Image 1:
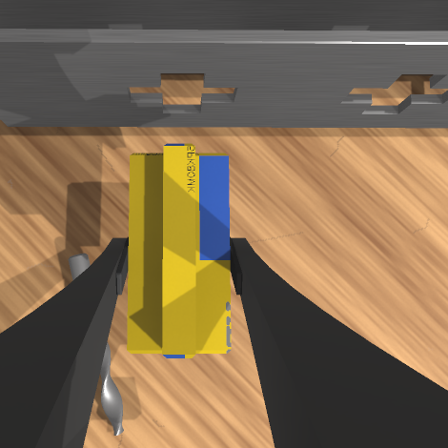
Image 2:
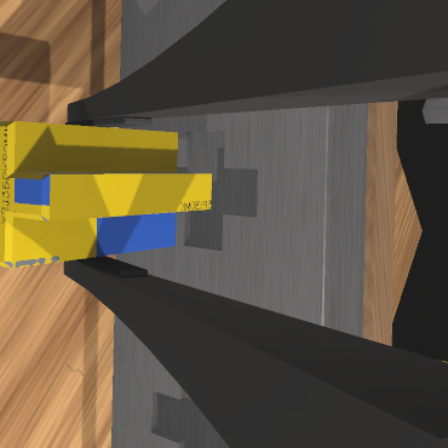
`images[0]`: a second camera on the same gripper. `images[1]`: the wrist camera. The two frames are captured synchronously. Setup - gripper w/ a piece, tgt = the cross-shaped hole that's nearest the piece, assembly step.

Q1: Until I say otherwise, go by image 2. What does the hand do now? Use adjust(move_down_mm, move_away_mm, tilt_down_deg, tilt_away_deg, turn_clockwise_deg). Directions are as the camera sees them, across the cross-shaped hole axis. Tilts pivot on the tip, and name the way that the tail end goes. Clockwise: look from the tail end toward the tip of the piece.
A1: adjust(0.9, 0.8, 0, 0, 0)

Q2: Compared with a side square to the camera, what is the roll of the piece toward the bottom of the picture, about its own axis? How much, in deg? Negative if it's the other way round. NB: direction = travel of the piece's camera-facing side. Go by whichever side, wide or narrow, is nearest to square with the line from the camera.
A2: +4
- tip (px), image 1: (179, 155)
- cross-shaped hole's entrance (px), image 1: (182, 95)
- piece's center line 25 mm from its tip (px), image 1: (179, 230)
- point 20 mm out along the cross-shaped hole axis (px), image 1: (182, 152)
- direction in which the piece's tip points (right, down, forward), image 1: [0.00, -0.99, 0.14]
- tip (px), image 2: (165, 188)
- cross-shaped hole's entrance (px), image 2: (203, 190)
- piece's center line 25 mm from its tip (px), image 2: (109, 190)
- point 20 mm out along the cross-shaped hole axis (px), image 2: (165, 191)
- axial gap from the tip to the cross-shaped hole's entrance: 21 mm
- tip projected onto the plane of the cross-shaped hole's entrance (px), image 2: (205, 187)
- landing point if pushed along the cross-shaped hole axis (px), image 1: (179, 94)
